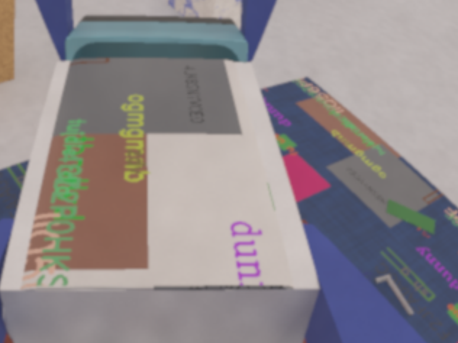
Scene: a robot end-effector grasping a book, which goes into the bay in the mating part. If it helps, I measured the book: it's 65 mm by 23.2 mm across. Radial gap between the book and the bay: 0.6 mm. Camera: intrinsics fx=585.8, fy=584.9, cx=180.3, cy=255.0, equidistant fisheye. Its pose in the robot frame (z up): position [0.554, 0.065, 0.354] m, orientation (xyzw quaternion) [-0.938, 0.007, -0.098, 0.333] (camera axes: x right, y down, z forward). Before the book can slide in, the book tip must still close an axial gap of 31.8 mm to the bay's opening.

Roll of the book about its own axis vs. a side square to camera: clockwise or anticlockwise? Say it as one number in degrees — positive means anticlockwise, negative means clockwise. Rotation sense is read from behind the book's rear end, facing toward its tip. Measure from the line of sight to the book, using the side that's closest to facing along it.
-1.8

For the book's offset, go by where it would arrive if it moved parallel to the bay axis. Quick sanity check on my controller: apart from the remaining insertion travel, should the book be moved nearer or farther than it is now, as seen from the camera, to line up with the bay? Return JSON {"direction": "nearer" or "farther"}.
{"direction": "farther"}

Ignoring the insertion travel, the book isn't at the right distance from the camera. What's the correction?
Move it farther from the camera.

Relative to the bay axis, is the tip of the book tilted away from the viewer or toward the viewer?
toward

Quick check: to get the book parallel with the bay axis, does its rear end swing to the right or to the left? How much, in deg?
left, 2.2°

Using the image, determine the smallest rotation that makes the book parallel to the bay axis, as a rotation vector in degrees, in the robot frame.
[-11, 0, -3]

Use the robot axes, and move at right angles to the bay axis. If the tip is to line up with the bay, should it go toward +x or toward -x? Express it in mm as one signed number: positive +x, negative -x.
1

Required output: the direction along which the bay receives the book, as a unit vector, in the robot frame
[0.10, 0.95, -0.30]

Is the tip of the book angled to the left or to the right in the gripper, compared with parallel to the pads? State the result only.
left

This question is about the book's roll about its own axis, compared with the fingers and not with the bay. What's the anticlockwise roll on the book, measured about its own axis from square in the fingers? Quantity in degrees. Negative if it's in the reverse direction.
-0.2
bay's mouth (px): x=155, y=72
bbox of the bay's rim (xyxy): [71, 42, 240, 103]
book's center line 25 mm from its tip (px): x=152, y=127
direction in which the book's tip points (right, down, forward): [-0.05, -0.71, 0.71]
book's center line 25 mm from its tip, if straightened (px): x=150, y=112
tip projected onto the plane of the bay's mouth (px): x=153, y=64
